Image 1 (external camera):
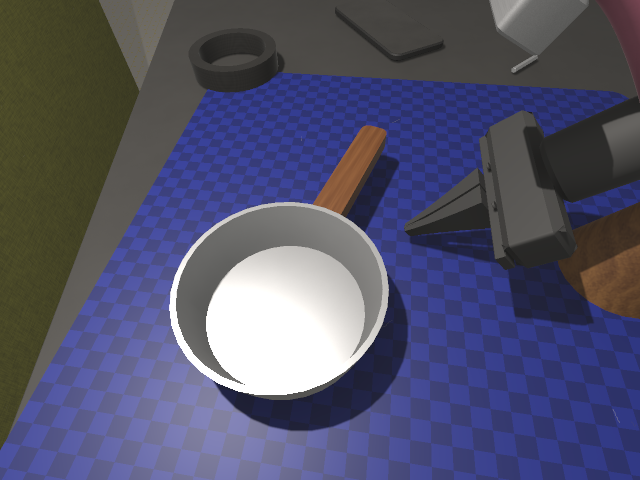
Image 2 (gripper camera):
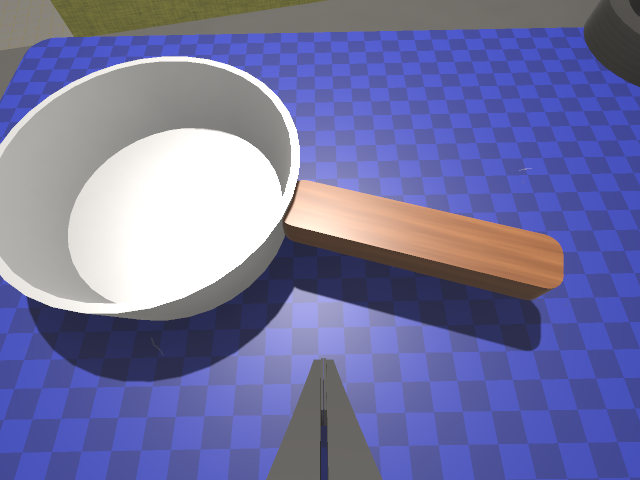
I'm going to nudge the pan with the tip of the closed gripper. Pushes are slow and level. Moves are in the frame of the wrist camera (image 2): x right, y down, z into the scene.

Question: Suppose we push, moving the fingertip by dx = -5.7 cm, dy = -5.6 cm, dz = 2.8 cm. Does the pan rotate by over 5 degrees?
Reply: No
